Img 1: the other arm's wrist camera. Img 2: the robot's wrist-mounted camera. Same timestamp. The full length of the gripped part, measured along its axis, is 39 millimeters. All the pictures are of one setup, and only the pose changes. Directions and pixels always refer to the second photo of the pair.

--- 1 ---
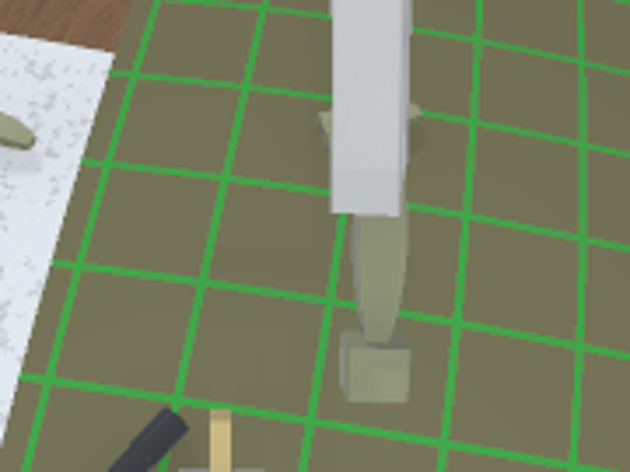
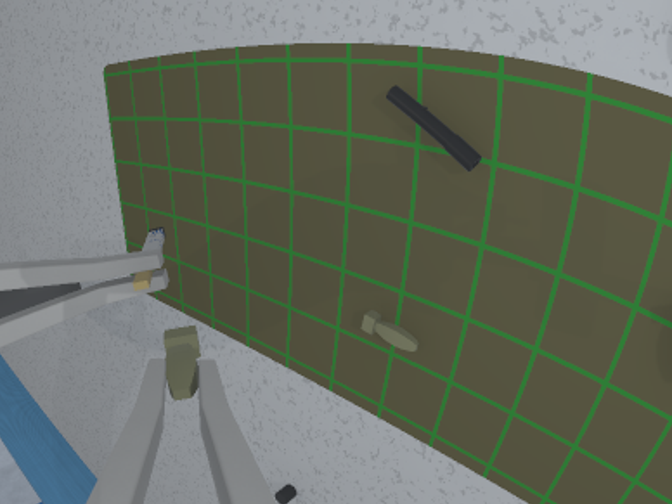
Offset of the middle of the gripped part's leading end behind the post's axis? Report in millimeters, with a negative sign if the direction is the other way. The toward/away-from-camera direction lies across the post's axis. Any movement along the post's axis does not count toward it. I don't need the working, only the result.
17.6

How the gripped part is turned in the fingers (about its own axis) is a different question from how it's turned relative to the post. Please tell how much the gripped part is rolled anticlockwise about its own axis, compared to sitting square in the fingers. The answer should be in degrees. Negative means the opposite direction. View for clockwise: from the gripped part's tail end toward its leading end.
11

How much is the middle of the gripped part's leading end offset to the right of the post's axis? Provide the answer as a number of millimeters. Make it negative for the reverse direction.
17.3

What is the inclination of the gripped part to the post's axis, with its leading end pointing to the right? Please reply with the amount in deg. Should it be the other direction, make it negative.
-1

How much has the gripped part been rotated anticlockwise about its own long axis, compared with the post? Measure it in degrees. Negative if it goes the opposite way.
-2

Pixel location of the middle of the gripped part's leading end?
(182, 338)

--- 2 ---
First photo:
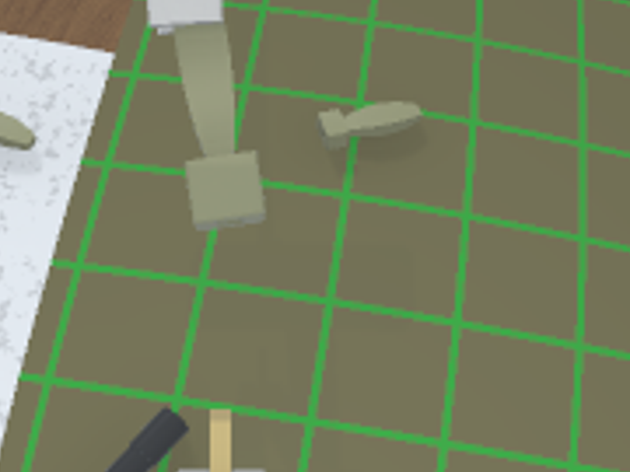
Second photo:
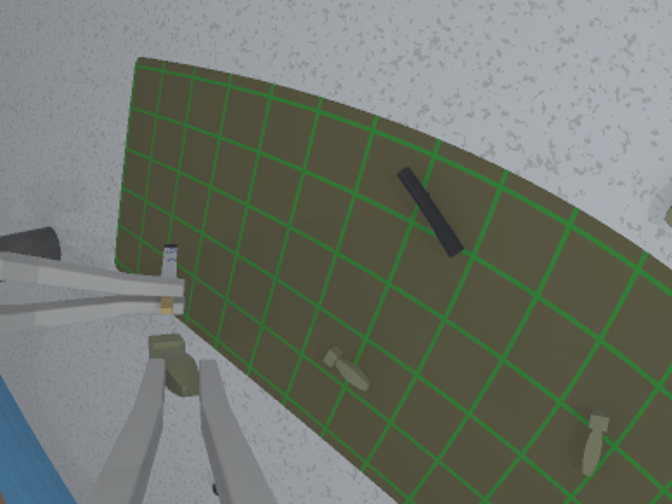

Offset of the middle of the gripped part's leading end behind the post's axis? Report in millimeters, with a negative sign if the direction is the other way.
1.2

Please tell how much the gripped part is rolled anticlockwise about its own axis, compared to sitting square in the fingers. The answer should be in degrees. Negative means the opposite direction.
1

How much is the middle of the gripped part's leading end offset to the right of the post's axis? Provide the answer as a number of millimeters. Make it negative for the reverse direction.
0.1

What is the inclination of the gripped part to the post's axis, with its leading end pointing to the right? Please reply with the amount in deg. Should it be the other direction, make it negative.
-13

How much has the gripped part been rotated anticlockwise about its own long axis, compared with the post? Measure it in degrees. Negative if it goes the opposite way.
0

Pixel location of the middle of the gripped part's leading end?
(164, 346)

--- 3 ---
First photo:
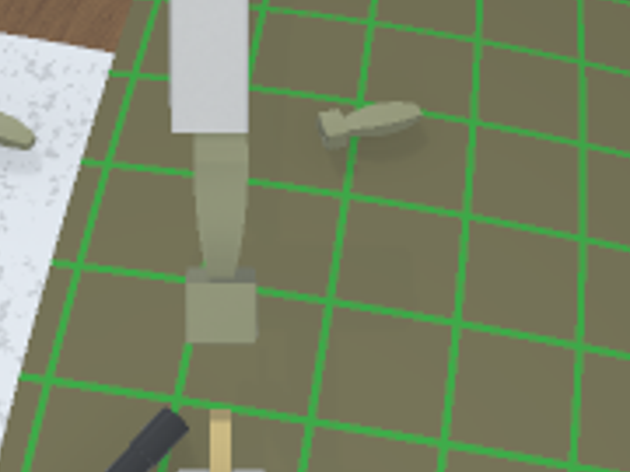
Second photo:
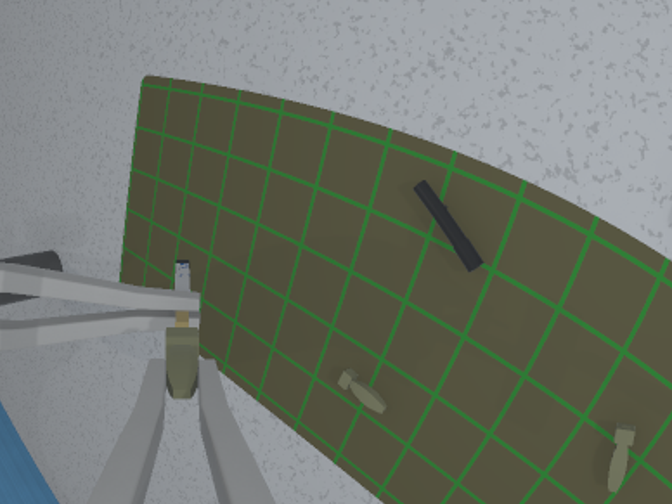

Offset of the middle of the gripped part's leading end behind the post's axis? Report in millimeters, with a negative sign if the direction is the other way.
0.0

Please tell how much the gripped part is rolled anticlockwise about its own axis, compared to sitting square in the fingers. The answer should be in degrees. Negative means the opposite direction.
0

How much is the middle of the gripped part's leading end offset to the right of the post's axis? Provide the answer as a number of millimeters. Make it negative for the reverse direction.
0.0

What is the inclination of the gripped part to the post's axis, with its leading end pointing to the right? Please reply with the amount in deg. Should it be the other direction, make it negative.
0

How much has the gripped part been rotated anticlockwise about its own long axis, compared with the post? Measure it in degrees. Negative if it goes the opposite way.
0

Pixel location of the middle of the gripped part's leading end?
(182, 338)

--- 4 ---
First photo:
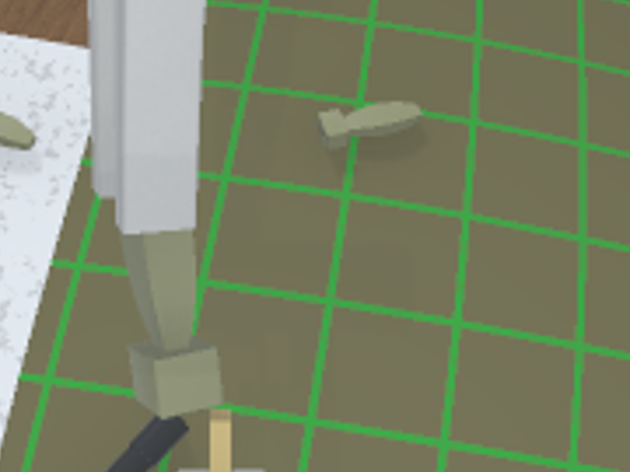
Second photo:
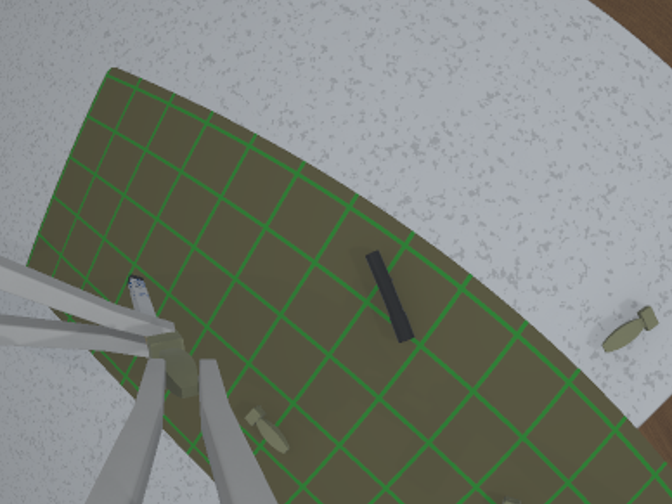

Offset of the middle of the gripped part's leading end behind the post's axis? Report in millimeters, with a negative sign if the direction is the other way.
-5.0

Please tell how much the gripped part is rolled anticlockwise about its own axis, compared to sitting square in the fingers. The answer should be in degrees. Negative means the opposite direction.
7

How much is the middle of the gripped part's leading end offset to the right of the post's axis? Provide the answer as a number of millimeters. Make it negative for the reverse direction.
3.1

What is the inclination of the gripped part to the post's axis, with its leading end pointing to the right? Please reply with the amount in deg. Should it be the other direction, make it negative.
-4

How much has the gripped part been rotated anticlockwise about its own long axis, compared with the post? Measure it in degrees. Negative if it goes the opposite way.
23

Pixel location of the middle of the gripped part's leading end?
(163, 345)

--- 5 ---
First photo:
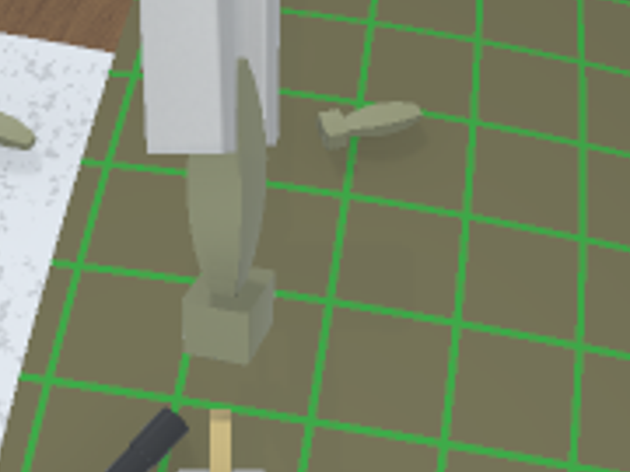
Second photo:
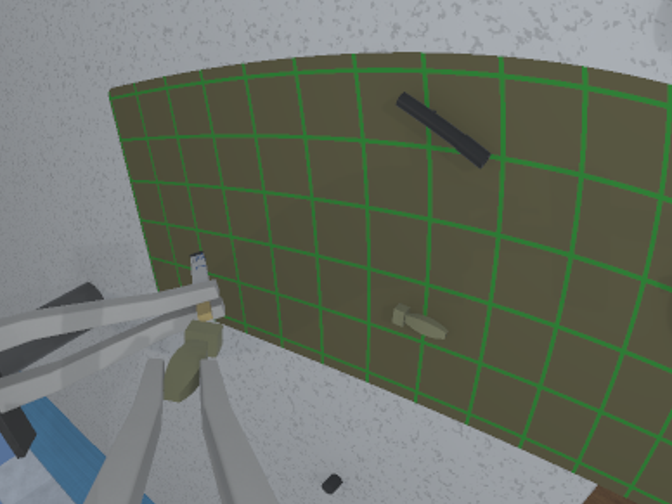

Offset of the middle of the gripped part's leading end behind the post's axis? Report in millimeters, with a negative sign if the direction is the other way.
1.2

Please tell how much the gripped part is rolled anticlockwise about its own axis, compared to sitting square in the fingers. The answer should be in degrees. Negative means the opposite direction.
1

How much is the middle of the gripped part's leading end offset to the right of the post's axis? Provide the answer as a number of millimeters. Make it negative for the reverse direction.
0.0

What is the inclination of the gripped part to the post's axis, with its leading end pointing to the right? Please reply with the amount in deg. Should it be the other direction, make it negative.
19

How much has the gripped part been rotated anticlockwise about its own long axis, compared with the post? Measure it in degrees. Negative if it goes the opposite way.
-20

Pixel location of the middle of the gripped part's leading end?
(207, 332)
